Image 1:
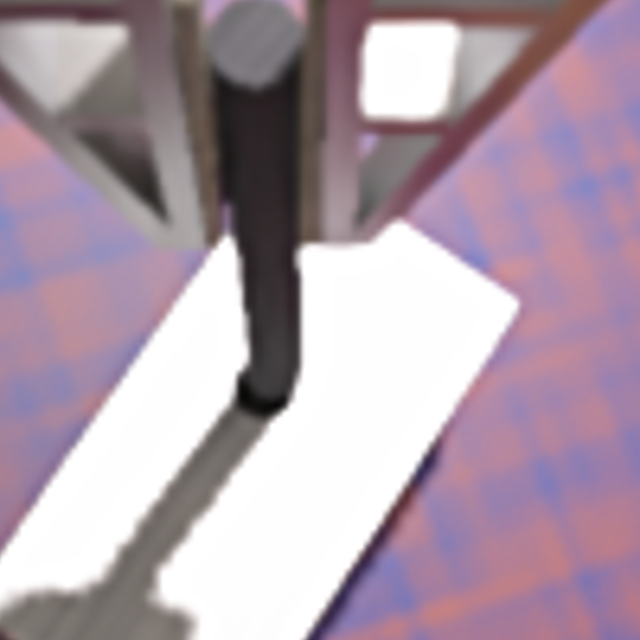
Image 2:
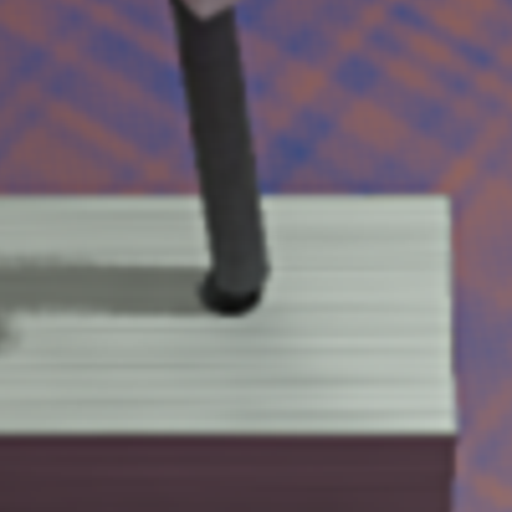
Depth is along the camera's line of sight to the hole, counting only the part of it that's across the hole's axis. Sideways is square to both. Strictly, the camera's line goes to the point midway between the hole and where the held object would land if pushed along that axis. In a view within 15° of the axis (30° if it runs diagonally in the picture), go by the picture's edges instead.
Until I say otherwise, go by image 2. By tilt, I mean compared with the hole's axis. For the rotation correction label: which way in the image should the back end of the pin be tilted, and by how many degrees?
Right, 5°
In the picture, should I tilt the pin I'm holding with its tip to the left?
Yes
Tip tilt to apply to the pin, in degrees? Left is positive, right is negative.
+5°
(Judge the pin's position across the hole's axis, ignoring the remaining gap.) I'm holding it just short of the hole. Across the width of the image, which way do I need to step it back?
To the left.
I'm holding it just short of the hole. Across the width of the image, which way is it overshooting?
To the right.
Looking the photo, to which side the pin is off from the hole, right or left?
Right
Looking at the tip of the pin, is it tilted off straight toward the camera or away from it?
Toward
